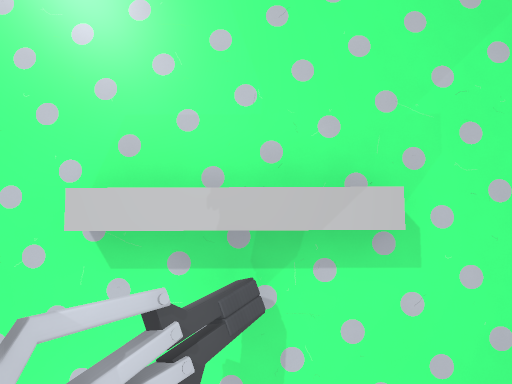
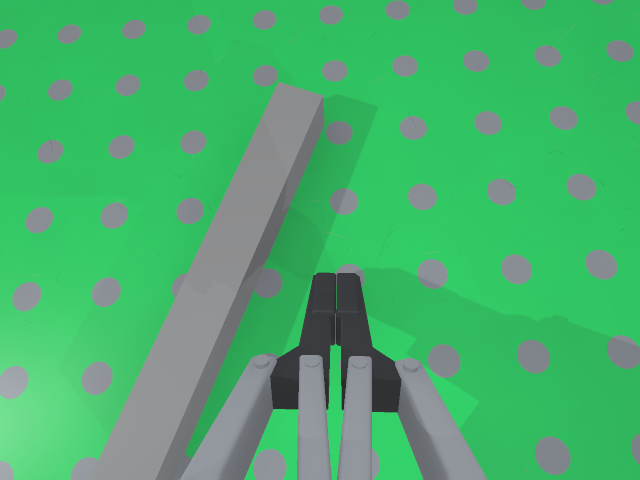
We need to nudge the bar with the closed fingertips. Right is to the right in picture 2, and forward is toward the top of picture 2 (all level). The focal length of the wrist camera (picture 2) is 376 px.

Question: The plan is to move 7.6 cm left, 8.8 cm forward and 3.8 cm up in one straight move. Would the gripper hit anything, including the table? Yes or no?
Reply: Yes
